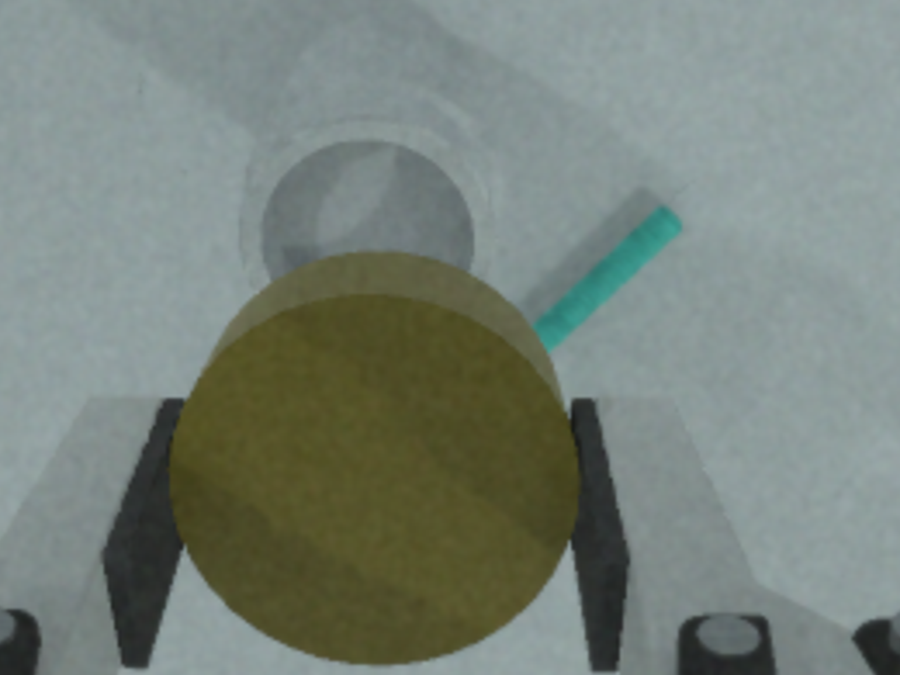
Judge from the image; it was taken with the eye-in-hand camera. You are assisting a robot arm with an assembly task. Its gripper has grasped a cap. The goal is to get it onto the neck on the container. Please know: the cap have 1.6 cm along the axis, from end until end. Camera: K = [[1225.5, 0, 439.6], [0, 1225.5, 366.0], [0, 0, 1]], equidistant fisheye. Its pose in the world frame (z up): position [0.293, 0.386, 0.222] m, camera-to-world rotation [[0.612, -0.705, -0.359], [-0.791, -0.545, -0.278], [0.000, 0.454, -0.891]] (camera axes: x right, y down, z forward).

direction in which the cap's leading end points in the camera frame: [0.00, -0.34, 0.94]

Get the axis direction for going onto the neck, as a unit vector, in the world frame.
[0.00, 0.00, -1.00]

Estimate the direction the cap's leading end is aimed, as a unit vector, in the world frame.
[-0.10, -0.08, -0.99]
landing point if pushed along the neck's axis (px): (393, 281)
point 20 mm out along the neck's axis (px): (357, 302)

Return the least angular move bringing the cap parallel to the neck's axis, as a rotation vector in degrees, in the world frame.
[4, -6, 0]
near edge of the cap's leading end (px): (402, 251)
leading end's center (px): (380, 428)
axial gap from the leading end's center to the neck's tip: 40.4 mm
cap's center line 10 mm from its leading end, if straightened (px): (375, 478)
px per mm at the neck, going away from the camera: 6.9
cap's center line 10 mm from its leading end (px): (375, 467)

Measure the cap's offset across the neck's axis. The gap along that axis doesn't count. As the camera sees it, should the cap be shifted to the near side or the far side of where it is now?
the near side

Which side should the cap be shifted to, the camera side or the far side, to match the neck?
The camera side, 5.2 mm.
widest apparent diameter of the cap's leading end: 364 px
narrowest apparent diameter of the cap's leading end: 335 px

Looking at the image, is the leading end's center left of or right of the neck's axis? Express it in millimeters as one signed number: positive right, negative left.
4.2

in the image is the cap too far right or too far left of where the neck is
too far right

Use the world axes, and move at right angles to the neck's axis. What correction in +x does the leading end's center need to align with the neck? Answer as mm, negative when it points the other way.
2.4
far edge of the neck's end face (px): (354, 353)

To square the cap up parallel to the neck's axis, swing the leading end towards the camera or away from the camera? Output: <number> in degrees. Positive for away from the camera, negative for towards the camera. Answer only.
-7

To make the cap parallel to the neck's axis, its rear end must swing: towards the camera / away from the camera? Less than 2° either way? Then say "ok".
away
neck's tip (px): (366, 242)
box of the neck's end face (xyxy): [242, 121, 492, 354]
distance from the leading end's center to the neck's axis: 6.7 mm
